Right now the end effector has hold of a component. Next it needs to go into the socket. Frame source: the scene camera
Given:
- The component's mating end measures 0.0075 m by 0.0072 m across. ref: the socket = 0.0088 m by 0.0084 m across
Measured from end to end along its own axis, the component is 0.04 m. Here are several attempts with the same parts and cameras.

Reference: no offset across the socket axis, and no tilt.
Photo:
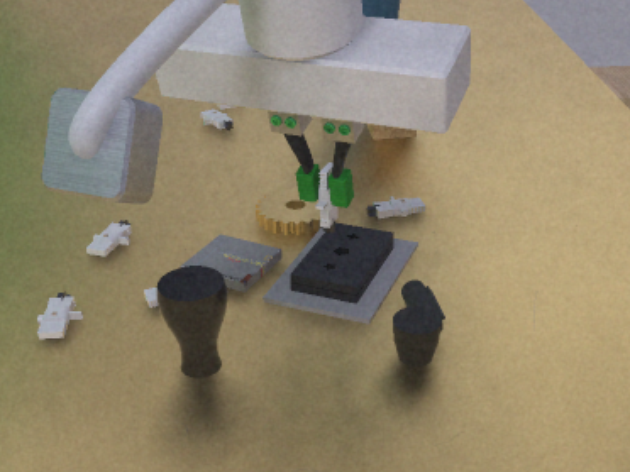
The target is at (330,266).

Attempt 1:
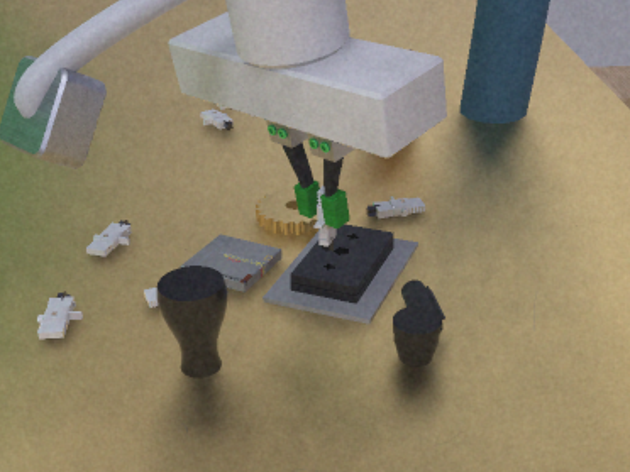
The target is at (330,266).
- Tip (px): (328,249)
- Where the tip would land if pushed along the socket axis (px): (328,267)

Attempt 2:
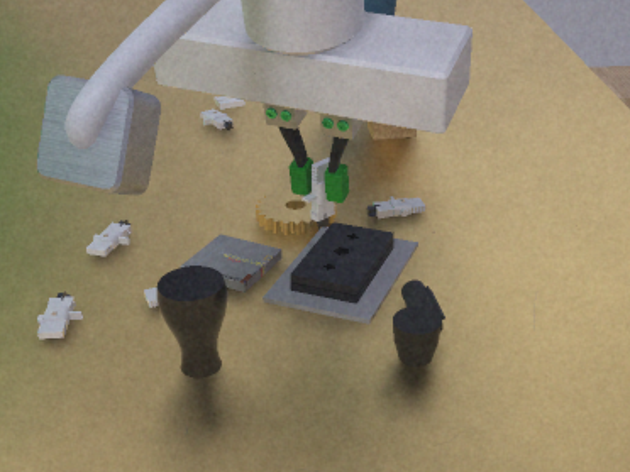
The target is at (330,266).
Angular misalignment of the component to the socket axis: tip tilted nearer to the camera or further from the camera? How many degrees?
1 degree further
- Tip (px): (322,225)
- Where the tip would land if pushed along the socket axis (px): (323,266)

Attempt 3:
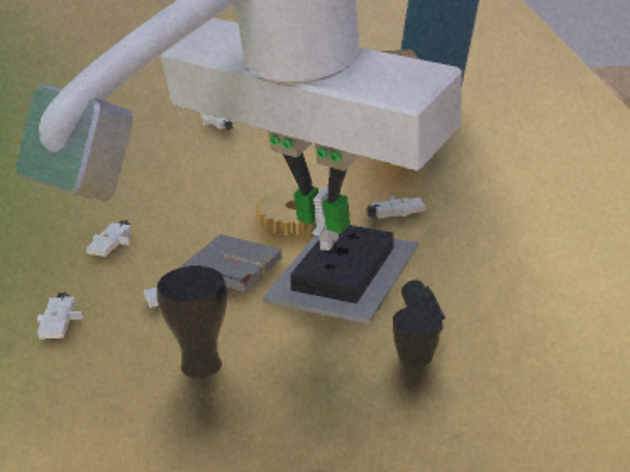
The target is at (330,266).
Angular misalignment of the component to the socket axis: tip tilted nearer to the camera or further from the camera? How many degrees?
4 degrees further
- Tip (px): (331,251)
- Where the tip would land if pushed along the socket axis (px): (331,265)

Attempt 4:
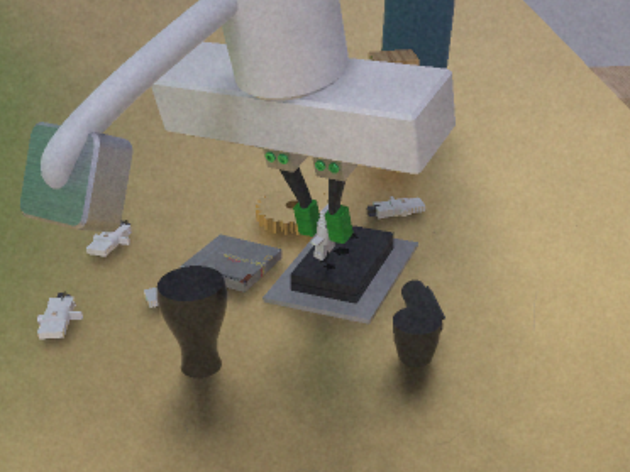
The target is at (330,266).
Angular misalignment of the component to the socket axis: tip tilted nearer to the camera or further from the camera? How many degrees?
11 degrees further
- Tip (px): (322,259)
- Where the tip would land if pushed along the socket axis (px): (323,265)

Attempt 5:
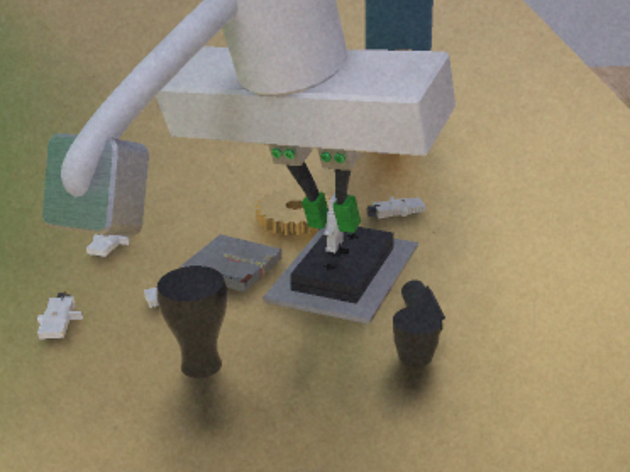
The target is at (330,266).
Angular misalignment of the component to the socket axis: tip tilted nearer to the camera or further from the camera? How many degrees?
1 degree further
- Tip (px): (334,254)
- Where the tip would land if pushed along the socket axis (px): (334,258)

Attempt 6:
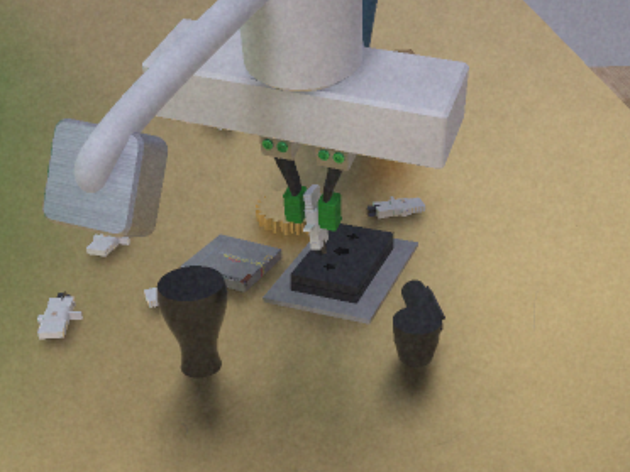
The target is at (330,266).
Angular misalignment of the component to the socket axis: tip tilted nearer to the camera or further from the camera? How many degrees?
3 degrees nearer
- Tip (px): (321,252)
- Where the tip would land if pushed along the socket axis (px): (322,272)
